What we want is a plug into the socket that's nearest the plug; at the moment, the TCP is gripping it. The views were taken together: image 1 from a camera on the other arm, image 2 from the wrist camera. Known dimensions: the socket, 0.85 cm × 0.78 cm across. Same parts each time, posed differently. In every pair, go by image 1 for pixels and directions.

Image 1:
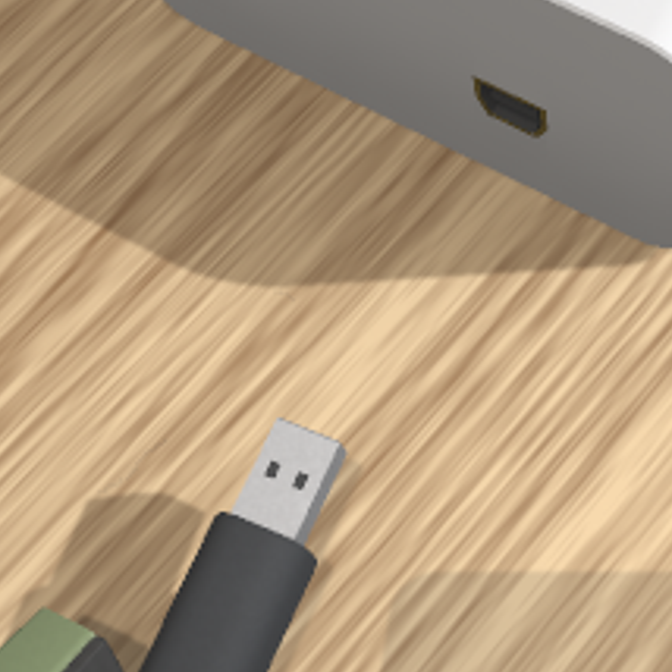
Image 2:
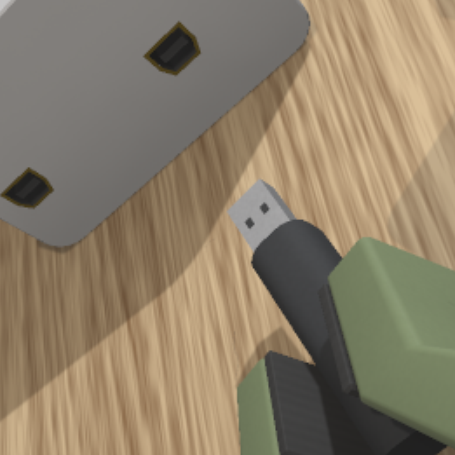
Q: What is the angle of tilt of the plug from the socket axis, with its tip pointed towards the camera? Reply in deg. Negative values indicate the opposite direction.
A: 2.7
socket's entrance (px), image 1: (511, 109)
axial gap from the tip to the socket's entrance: 46.3 mm

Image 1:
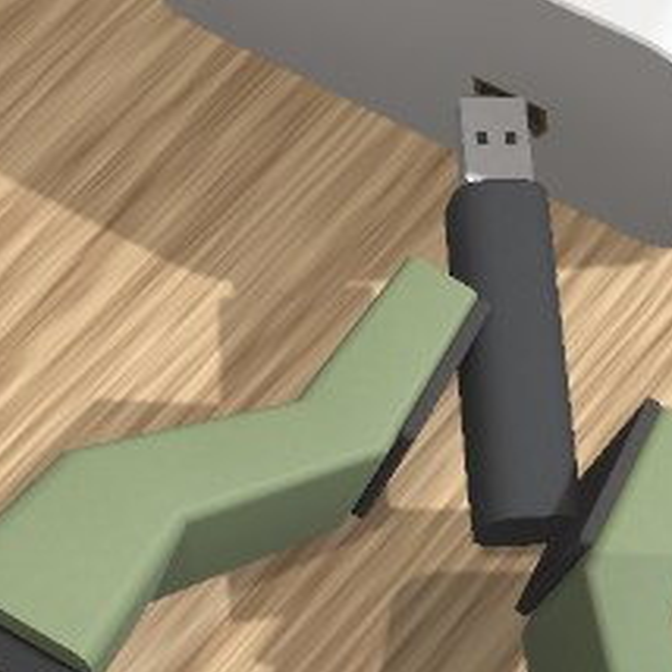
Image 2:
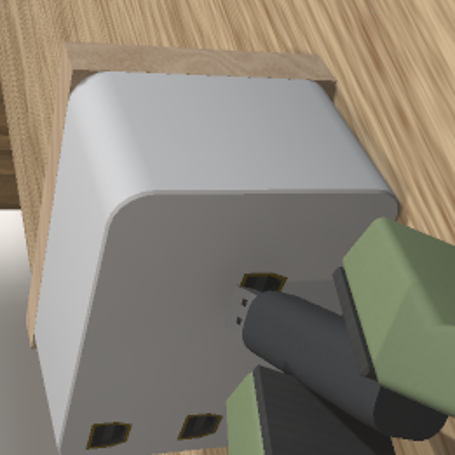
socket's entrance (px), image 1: (511, 109)
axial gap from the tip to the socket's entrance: 2.7 mm

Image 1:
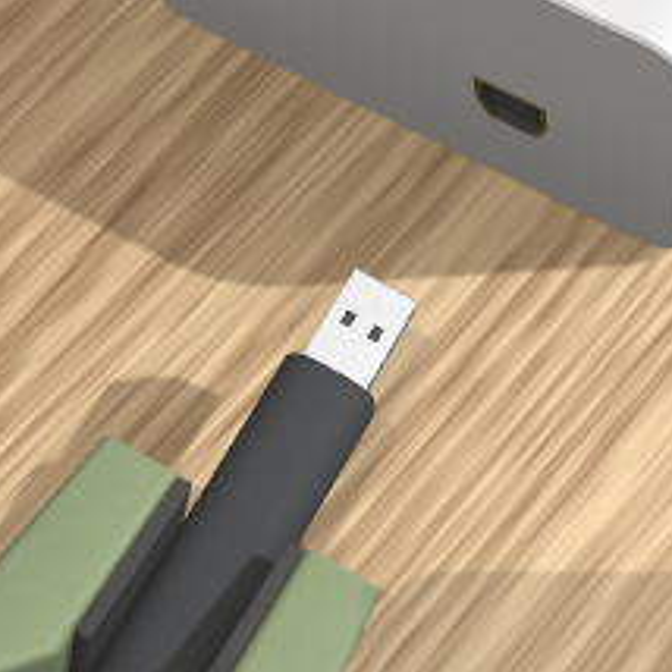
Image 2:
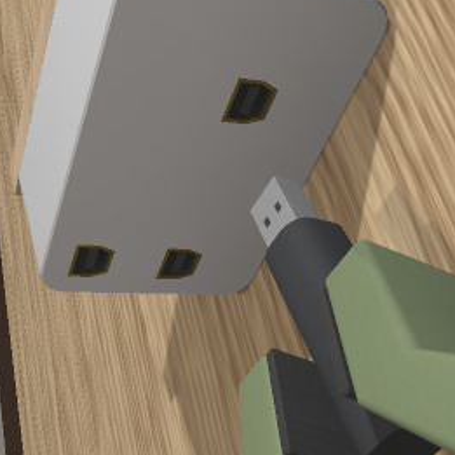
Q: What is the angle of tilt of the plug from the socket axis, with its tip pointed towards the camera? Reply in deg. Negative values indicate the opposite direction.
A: -0.2
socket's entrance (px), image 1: (511, 109)
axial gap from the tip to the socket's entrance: 29.4 mm

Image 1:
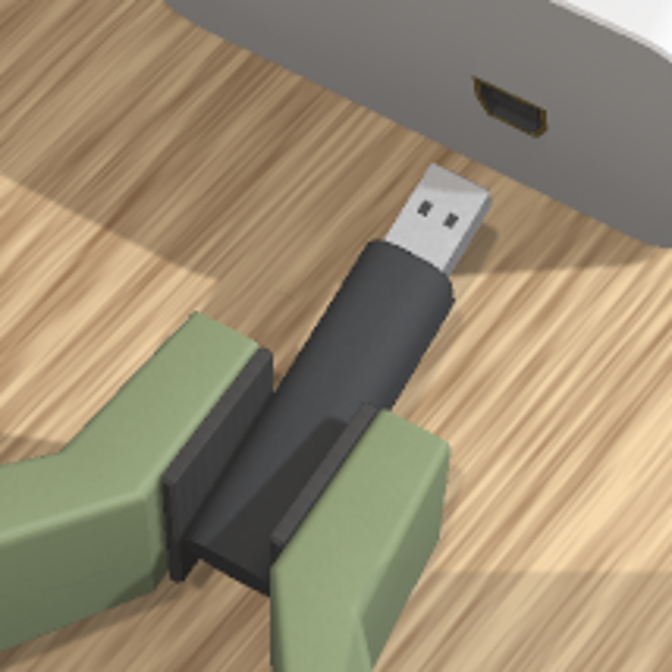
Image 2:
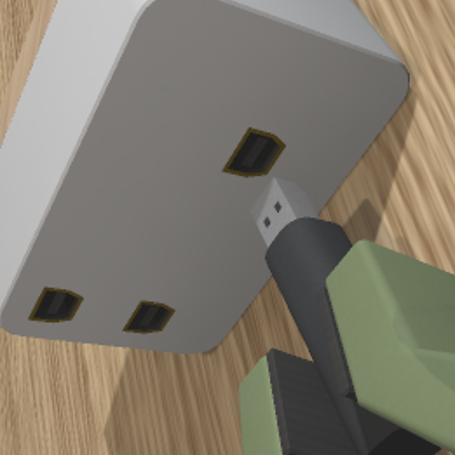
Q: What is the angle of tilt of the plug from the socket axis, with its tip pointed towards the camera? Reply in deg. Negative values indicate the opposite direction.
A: 0.0
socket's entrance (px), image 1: (511, 109)
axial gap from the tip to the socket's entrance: 11.8 mm

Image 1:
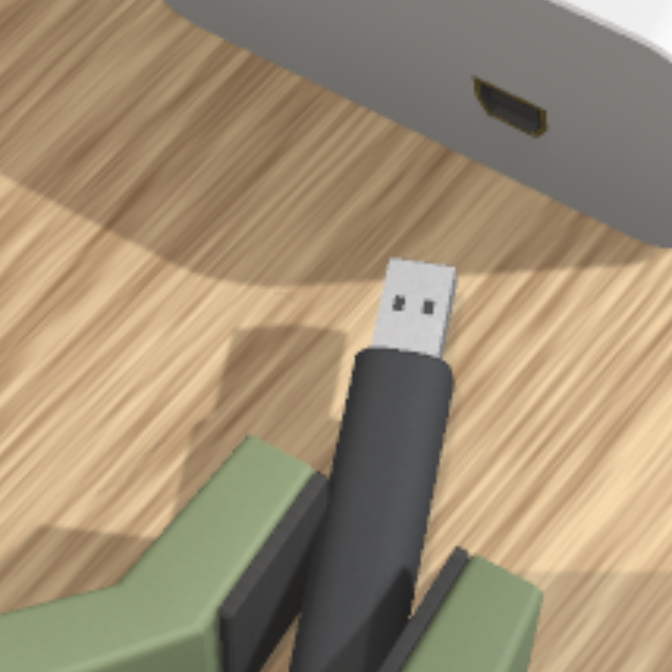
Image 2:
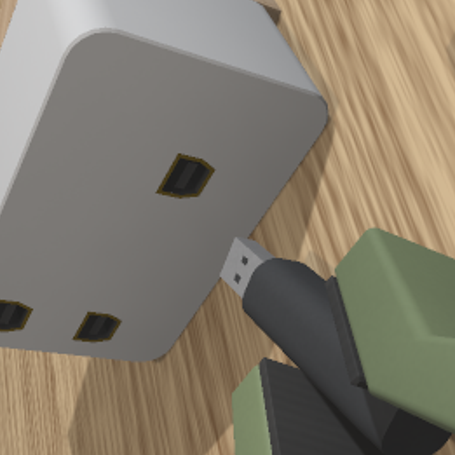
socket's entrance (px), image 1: (511, 109)
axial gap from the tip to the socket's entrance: 21.8 mm

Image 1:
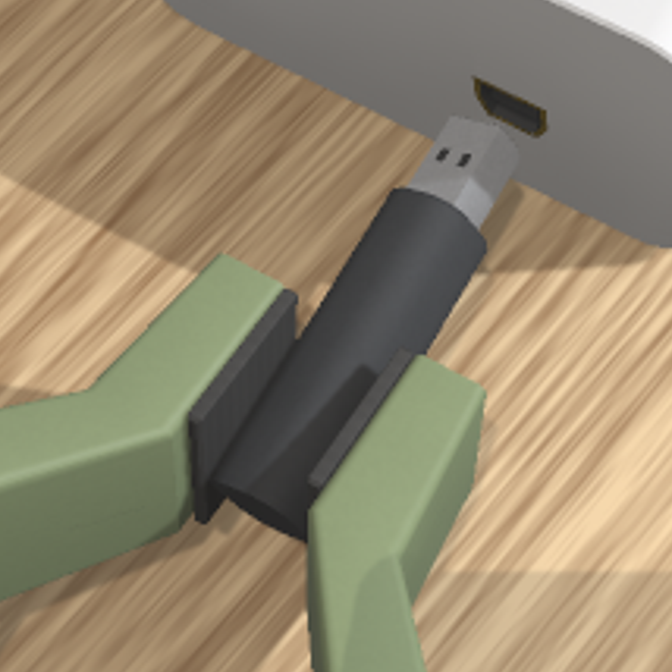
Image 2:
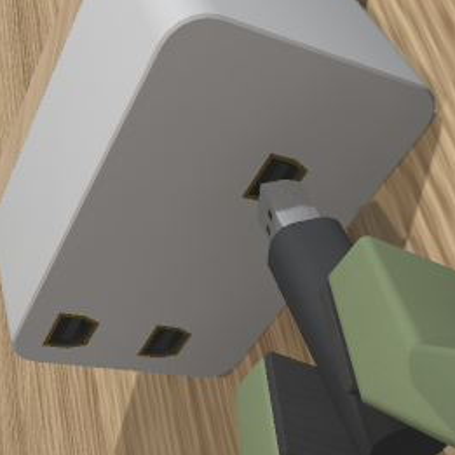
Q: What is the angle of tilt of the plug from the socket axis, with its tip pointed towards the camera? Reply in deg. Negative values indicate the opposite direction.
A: 0.0
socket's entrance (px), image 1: (511, 109)
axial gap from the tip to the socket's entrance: 5.2 mm
